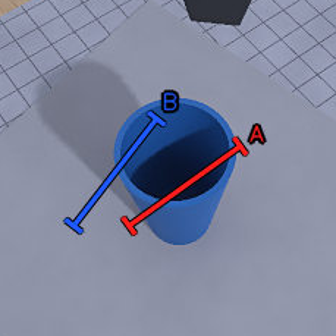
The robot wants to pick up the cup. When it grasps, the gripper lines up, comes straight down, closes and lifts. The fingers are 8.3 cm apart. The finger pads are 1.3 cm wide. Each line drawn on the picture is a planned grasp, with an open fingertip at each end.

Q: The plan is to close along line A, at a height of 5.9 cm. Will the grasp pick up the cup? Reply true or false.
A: true
